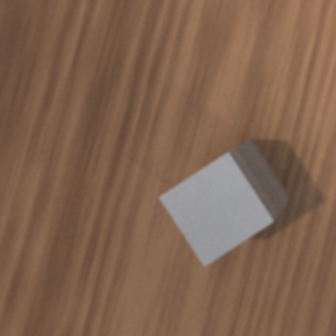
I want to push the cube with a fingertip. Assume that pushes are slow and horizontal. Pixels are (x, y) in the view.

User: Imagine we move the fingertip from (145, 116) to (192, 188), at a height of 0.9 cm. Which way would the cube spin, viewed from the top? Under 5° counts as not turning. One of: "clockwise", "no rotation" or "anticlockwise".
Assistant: anticlockwise
